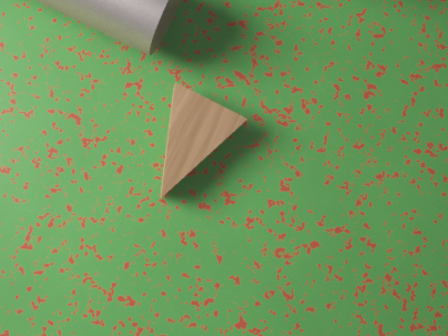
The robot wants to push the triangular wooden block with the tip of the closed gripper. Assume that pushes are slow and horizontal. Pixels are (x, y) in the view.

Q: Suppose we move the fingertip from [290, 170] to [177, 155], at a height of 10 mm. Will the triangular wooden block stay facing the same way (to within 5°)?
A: No.

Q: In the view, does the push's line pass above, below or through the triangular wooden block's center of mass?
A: Below it
